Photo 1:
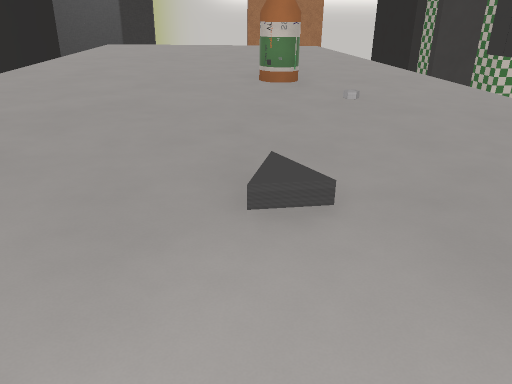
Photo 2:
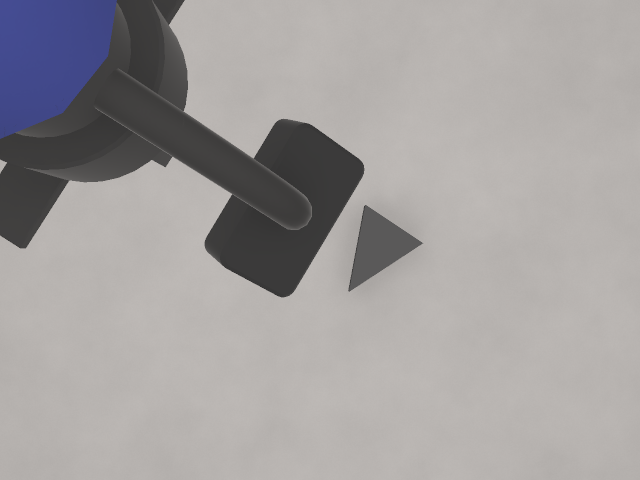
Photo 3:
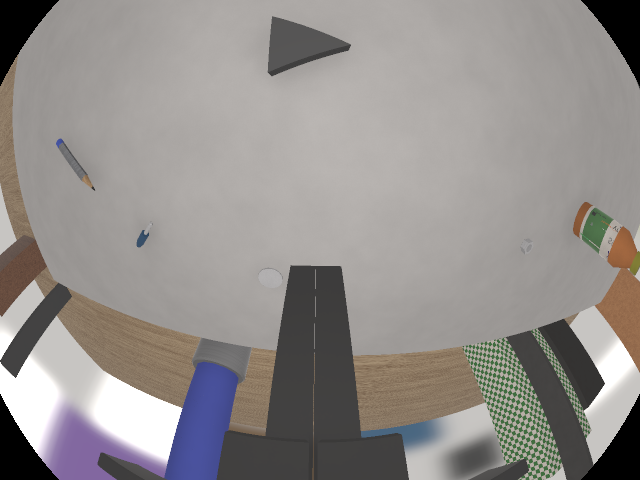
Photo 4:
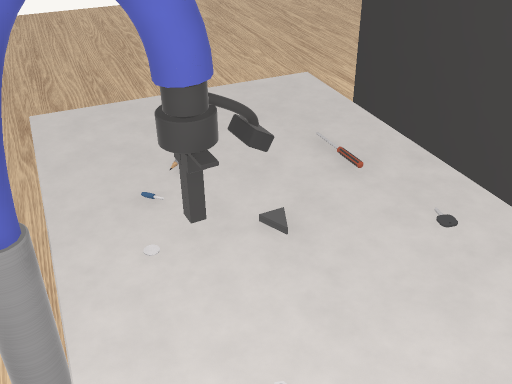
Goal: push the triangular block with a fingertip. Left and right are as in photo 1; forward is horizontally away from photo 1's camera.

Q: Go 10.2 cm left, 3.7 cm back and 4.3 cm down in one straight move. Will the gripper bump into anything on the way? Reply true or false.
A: false
